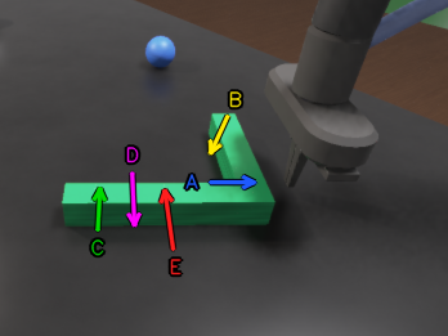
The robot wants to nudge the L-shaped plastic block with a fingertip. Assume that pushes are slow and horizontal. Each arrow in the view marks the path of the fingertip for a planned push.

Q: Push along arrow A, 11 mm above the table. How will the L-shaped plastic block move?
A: It slides along with almost no turn.
